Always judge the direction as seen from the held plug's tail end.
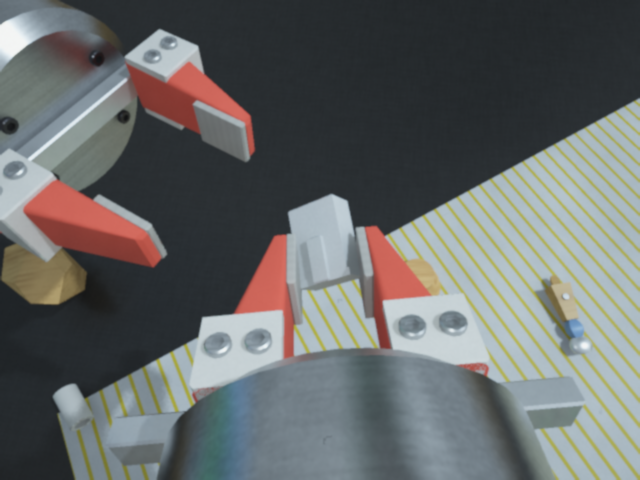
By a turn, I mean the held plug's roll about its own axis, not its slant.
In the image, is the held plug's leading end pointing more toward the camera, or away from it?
away
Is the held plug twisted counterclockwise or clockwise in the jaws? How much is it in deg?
counterclockwise, 30.5 degrees
